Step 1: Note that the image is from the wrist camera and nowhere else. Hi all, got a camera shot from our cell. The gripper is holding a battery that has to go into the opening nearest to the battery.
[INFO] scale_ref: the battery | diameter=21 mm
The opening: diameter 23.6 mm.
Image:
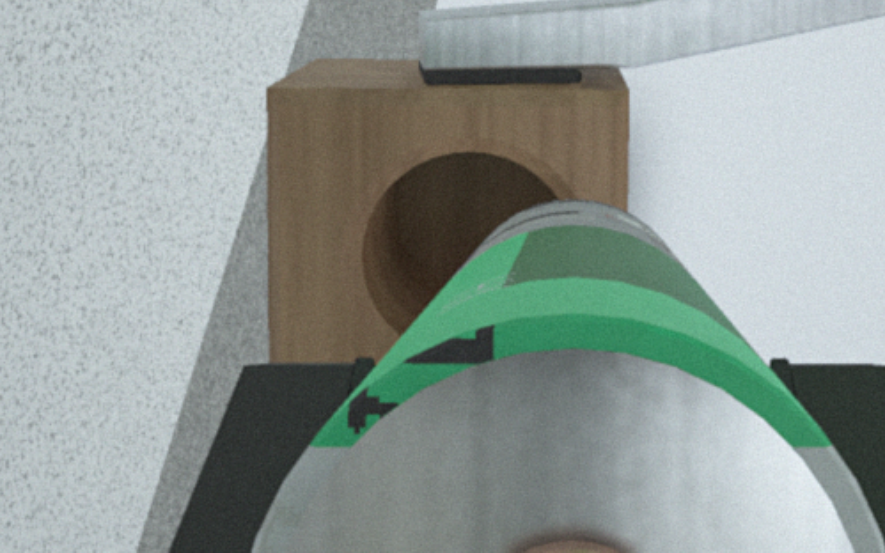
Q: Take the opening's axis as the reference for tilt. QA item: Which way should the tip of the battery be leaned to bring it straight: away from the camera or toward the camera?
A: The tip should be leaned 10.0° toward the camera.

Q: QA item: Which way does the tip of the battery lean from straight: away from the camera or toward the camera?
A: The tip leans 10.0° away from the camera.

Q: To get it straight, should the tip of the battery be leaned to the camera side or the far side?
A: Lean it 10.0° to the camera side.

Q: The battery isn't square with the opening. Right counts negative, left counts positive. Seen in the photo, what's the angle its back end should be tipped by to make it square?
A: -2.2°

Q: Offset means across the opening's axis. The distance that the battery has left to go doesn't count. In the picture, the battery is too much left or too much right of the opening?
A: Too much right

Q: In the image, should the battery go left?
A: Yes

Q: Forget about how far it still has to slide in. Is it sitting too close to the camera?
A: Yes

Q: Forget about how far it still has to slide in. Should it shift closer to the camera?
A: No
